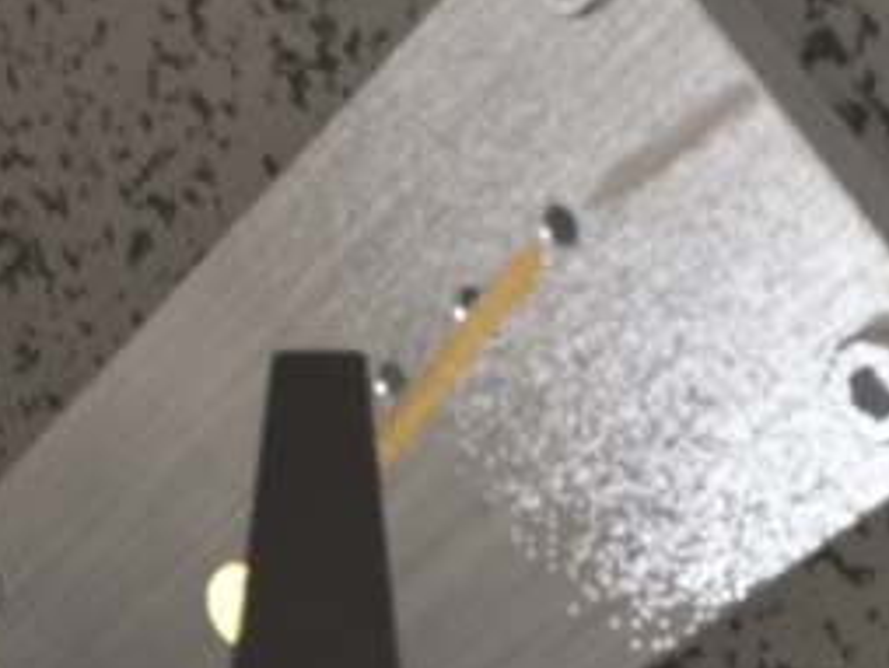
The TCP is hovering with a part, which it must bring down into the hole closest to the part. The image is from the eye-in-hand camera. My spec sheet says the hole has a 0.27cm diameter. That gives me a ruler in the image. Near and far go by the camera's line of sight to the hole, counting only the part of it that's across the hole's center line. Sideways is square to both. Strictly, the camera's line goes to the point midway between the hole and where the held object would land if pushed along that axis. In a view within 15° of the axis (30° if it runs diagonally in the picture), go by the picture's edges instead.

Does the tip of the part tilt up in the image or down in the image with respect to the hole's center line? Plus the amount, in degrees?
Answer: up, 11°

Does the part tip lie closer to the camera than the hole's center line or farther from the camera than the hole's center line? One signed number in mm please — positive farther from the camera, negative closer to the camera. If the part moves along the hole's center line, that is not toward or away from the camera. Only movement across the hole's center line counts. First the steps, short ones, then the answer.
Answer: Tip at (541, 245), hole at (559, 227)
Gap along the axis ≈ 2.9 mm
Pushed straight in, it lands at (566, 232)
Its miss has a component of 4.4 px closer to the camera
Scale that way ≈ 11.36 px/mm
Offset = 4.4 / 11.36 = 0.4 mm
So: -0.4

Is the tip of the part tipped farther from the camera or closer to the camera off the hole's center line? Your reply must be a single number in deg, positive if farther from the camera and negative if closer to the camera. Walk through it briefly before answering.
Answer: Tip at (541, 245)
20 mm back along its center line: (436, 376)
If it were straight, that would be at (340, 344)
The difference has a component of 60.8 px closer to the camera
At about 12.01 px/mm, that's 60.8 / 12.01 = 5.1 mm
Its tail end leans asin(5.1 / 20) = 15° that way, so its tip points farther from the camera
So: 15

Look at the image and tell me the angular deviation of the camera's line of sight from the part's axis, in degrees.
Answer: 28°

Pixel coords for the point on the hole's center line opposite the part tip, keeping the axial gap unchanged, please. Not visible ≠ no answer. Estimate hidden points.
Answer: (533, 239)
